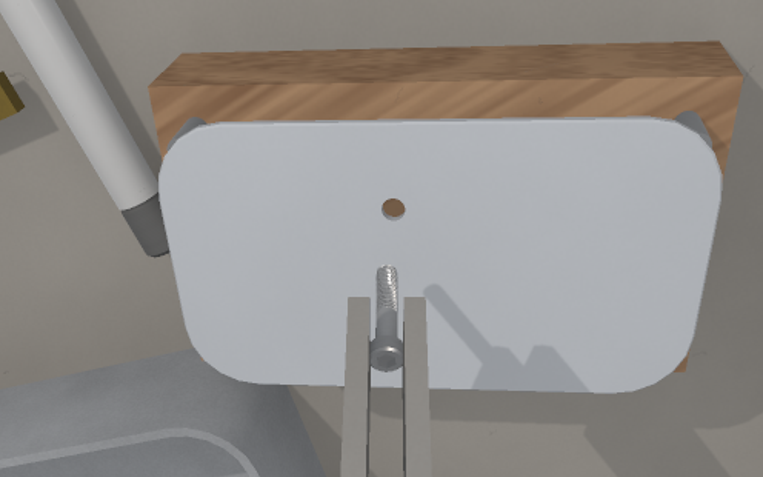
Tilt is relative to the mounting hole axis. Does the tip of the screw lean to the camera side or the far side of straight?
It leans to the camera side, by 12°.
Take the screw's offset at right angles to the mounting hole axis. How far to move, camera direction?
8.0 mm toward the camera.
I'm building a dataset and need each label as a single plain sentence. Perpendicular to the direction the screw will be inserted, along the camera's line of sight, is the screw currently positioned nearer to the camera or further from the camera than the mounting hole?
It is positioned further from the camera.
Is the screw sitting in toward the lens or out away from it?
out
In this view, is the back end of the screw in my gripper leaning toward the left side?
No
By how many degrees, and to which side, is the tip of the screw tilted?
8° to the left
